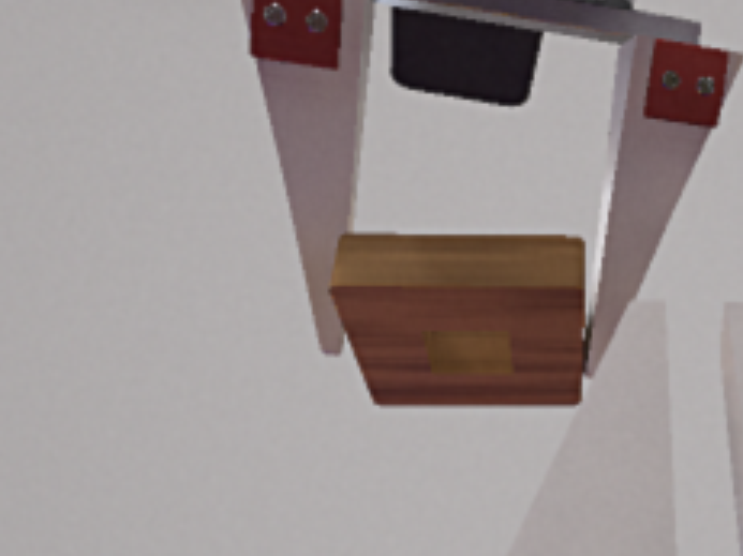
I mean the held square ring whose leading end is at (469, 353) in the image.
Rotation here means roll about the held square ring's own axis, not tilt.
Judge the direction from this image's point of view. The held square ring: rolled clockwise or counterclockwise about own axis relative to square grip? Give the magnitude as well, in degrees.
counterclockwise, 10°
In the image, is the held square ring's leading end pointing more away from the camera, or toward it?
toward
